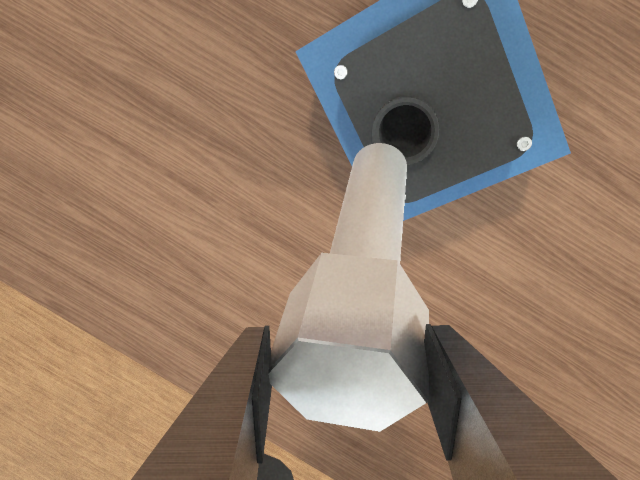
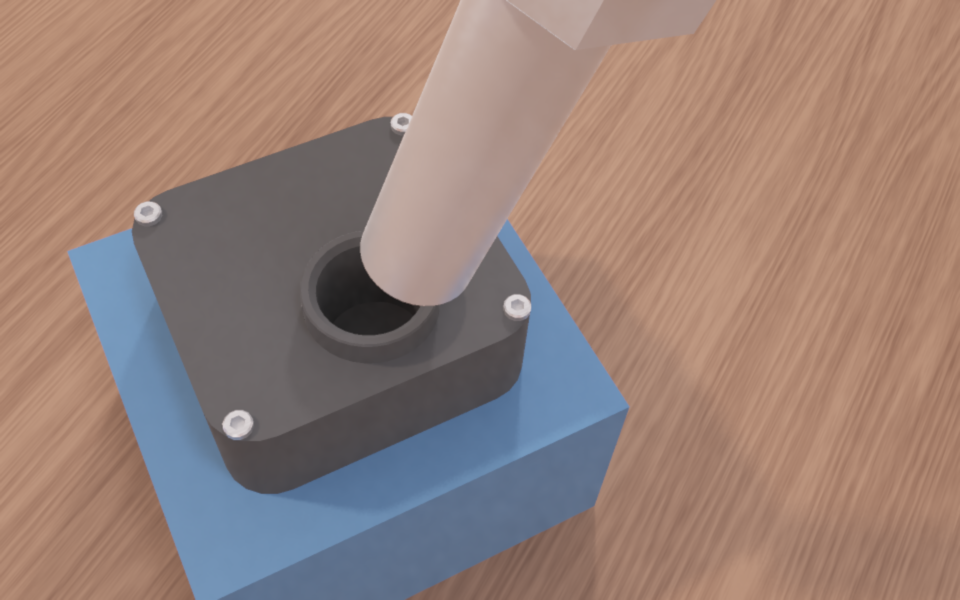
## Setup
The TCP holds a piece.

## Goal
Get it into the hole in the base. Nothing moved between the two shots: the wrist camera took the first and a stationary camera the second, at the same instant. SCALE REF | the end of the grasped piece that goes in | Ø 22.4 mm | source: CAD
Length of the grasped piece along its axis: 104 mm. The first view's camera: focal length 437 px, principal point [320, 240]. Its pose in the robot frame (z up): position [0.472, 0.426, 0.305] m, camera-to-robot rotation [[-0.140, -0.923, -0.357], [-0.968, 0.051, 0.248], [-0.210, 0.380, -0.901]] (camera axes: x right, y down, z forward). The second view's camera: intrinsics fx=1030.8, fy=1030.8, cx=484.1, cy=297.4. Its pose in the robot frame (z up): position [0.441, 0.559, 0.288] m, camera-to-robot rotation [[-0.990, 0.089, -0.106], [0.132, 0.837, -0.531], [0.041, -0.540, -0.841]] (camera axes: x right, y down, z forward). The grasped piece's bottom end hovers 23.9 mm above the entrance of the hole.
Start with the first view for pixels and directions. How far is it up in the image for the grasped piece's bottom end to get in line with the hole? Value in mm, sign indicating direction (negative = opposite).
10.9
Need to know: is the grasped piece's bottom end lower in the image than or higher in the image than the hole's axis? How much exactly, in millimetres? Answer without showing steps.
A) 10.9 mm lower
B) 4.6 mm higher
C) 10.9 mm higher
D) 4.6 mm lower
A
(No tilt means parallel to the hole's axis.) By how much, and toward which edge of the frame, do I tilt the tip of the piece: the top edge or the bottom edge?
17° toward the bottom edge
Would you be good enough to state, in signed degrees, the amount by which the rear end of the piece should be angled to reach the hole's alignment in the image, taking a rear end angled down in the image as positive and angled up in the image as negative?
-17°
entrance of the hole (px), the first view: [404, 132]
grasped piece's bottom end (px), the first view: [379, 167]
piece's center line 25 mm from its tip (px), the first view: [374, 201]
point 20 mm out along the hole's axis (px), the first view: [402, 140]
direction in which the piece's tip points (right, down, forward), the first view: [0.19, -0.63, 0.75]
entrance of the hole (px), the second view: [369, 285]
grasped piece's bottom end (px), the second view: [417, 256]
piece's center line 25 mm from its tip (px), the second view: [457, 176]
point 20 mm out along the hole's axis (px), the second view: [364, 230]
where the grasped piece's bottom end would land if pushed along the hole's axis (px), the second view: [418, 320]
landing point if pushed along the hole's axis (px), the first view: [384, 155]
